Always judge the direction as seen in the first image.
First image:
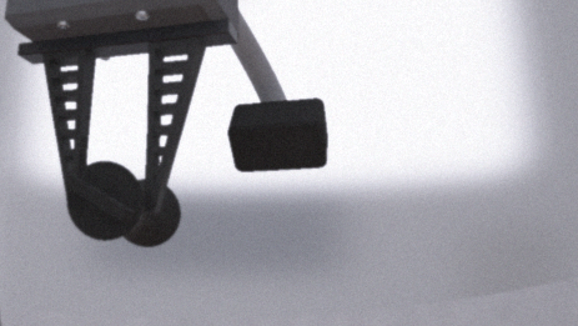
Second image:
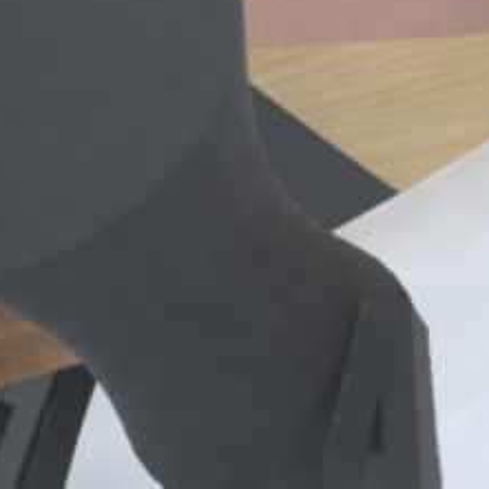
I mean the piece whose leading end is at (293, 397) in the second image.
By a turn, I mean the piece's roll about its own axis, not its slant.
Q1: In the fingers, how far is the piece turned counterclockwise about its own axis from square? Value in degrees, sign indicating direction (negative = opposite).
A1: -28

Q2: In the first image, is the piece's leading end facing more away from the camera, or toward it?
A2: Toward
